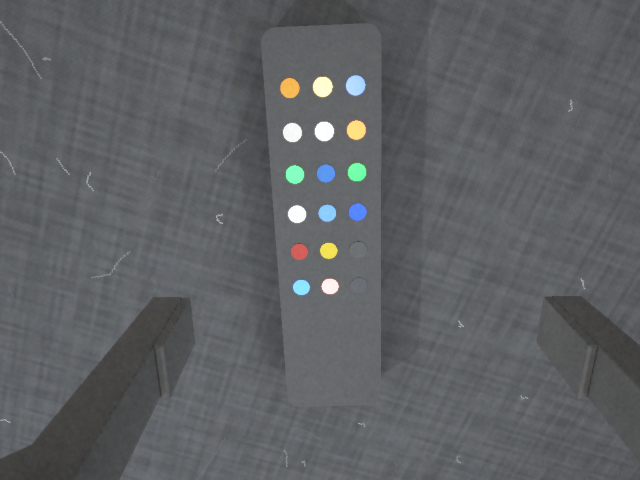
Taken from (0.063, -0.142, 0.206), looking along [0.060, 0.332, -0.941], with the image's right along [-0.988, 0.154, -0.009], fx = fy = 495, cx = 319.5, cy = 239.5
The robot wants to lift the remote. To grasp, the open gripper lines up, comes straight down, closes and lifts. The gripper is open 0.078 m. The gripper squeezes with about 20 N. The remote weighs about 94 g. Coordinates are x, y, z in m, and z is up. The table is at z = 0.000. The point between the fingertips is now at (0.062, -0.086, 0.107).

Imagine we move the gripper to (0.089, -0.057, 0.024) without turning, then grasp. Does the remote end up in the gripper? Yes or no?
No

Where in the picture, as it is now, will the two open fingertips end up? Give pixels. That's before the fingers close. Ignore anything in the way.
(196, 292) and (388, 292)

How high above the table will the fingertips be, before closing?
0.024 m

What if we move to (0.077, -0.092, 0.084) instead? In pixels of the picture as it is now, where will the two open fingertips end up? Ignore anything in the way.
(155, 268) and (448, 267)

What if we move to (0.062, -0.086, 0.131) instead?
(159, 387) and (595, 387)

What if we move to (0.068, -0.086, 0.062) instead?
(209, 253) and (460, 252)

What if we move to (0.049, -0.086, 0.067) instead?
(268, 251) and (528, 250)

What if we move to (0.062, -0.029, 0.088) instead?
(254, 457) and (515, 458)

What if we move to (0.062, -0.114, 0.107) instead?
(162, 206) and (538, 204)

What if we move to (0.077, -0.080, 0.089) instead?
(161, 315) and (455, 315)
